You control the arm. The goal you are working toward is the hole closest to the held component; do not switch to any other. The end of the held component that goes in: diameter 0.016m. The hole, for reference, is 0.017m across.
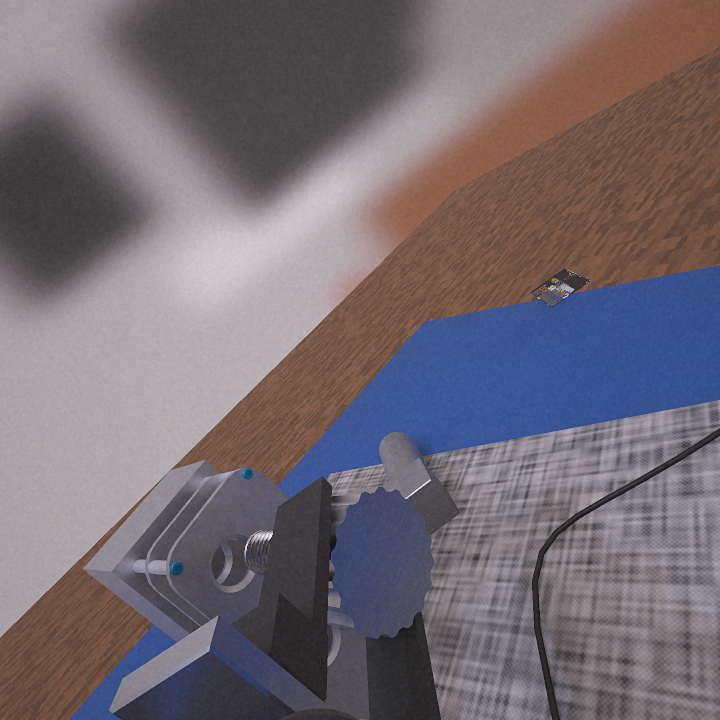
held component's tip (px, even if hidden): (262, 551)
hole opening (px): (233, 562)
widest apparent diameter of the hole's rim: 48 px
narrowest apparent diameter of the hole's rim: 39 px
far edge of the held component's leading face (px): (278, 551)
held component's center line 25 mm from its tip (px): (299, 553)
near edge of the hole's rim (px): (213, 562)
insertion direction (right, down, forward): [-0.66, 0.27, 0.70]
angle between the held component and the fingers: 52.5°
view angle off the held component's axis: 29.8°
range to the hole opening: 21.2 cm
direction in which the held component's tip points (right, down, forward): [-0.65, 0.25, 0.72]
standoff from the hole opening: 15.5 mm
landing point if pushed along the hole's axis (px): (241, 551)
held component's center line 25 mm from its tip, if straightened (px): (300, 551)
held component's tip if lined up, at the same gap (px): (254, 563)
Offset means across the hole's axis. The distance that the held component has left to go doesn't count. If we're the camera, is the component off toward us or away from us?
away from us
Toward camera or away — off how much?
2.8 mm away from the camera.
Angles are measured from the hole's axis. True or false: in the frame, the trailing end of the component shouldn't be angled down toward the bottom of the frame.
True
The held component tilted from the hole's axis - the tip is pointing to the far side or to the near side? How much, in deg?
1.2° to the far side
